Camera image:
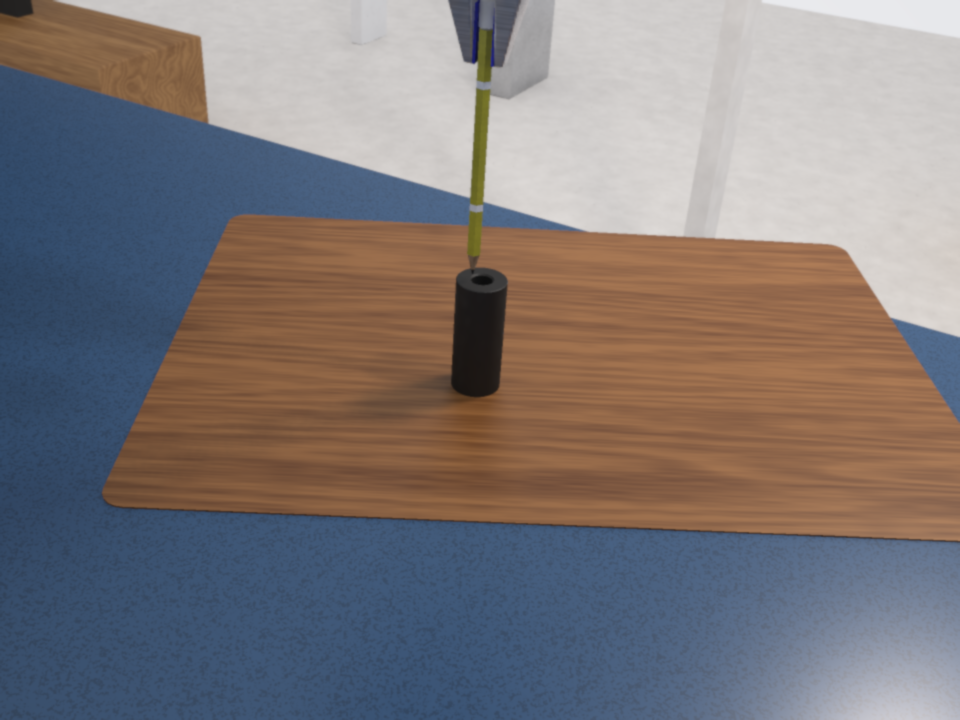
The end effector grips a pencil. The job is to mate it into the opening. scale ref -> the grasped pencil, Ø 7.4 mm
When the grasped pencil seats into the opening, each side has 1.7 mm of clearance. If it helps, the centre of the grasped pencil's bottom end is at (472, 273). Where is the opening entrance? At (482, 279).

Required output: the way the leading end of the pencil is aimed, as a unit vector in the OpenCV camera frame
[-0.06, 0.84, 0.54]
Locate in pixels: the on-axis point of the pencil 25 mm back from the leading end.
(475, 228)
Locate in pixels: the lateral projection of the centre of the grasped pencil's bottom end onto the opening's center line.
(482, 273)
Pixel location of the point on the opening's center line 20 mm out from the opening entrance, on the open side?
(484, 243)
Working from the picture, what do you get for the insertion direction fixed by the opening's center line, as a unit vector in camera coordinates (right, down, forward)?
[-0.06, 0.84, 0.54]
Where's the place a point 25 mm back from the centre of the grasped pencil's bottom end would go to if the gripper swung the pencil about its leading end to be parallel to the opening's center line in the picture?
(475, 228)
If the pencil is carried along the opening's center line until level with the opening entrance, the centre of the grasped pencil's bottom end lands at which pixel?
(472, 279)
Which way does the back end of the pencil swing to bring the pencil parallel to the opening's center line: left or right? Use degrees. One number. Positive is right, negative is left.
0
